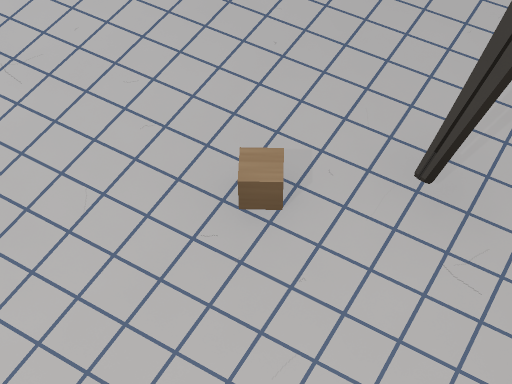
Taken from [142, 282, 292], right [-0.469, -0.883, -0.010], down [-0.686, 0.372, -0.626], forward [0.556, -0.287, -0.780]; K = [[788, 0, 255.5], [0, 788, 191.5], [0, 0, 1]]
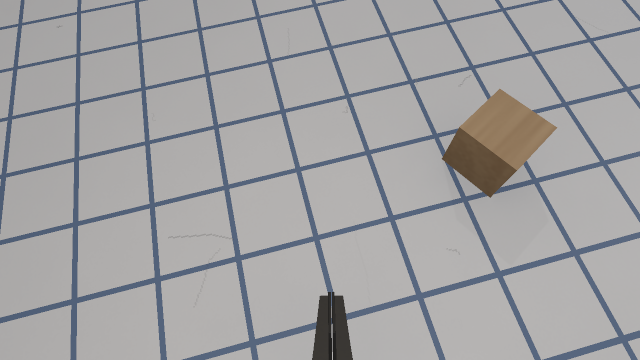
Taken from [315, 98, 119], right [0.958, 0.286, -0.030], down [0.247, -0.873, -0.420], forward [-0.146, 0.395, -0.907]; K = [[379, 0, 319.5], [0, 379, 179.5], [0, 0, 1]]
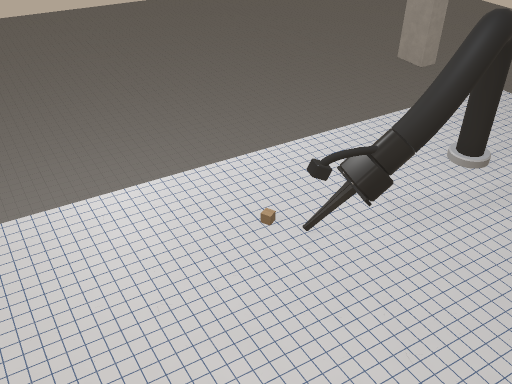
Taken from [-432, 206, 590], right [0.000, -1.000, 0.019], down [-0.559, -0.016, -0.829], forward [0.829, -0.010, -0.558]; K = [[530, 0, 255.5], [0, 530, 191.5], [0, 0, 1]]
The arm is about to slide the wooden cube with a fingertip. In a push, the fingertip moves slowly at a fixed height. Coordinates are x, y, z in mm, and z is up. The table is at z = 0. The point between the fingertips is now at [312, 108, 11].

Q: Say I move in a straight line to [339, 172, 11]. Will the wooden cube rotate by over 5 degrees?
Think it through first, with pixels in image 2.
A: The push goes from [331, 310] to [464, 137].
In image 2, it goes mostly up.
The center of mass is at [494, 144].
The push's line passes left of the center of mass.
Pushing up, left of the center of mass, turns it clockwise.
Answer: Yes

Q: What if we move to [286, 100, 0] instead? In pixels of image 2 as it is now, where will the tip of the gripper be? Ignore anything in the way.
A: [239, 316]

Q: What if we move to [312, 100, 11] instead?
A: [323, 340]

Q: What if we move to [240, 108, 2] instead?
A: [115, 246]

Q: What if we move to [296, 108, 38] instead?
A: [261, 274]
